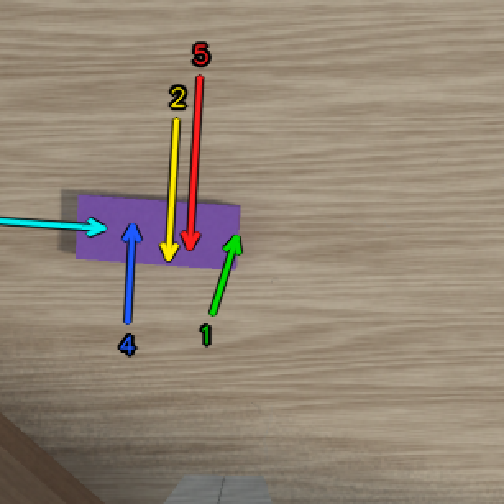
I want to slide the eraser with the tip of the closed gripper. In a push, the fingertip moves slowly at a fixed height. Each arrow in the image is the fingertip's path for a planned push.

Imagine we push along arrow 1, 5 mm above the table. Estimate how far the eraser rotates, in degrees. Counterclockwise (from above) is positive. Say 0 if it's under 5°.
29
